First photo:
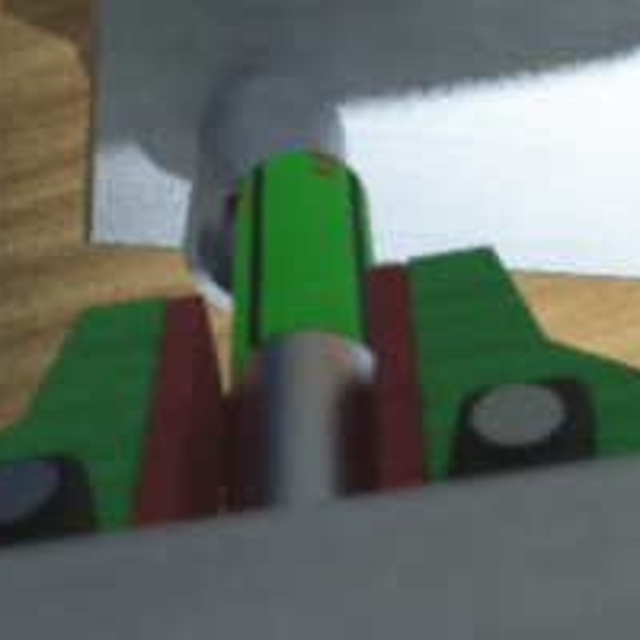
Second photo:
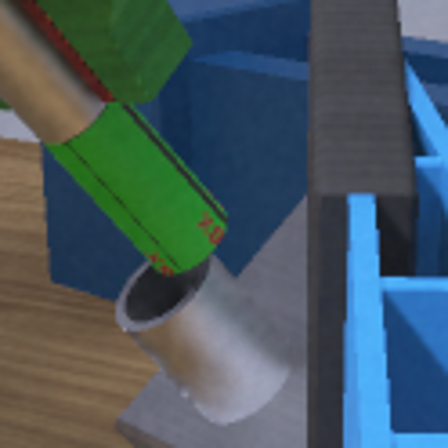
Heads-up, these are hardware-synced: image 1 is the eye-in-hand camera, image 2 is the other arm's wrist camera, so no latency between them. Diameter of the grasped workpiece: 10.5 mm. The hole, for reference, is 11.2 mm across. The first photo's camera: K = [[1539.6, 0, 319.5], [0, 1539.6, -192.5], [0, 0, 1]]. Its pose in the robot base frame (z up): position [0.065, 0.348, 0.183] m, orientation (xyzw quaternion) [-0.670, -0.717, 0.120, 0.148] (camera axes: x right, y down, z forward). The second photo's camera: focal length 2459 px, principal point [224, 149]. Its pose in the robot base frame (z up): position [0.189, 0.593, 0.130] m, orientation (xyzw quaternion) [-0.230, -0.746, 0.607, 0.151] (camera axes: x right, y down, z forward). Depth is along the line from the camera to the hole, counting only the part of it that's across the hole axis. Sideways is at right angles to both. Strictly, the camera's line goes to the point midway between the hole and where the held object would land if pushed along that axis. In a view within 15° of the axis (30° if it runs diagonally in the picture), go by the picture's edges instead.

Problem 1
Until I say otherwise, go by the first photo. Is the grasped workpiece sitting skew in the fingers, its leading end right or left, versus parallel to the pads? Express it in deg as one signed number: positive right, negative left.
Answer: -1
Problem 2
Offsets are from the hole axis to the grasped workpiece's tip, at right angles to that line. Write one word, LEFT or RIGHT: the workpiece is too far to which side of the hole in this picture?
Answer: RIGHT
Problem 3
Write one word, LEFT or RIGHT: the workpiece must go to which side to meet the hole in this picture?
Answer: LEFT
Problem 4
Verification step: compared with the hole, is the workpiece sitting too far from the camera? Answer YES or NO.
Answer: NO
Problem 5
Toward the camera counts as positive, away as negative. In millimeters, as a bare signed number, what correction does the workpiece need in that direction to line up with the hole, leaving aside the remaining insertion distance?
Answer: -5.4
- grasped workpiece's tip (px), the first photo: [302, 205]
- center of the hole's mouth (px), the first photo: [266, 247]
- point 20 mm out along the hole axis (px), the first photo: [258, 407]
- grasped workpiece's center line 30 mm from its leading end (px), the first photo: [310, 471]
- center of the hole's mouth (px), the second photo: [162, 285]
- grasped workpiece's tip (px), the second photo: [192, 241]
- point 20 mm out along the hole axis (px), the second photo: [61, 171]
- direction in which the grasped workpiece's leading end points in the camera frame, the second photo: [0.56, 0.65, 0.51]
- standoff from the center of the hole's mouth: 2.3 mm
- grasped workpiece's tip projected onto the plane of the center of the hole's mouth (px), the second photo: [203, 254]
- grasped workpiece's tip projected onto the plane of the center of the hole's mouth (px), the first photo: [302, 189]
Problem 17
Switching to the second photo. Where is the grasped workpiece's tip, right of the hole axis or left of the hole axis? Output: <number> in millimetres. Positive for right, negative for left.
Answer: 6.0
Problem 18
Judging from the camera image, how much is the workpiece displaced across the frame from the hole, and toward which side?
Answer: 6.0 mm toward the right
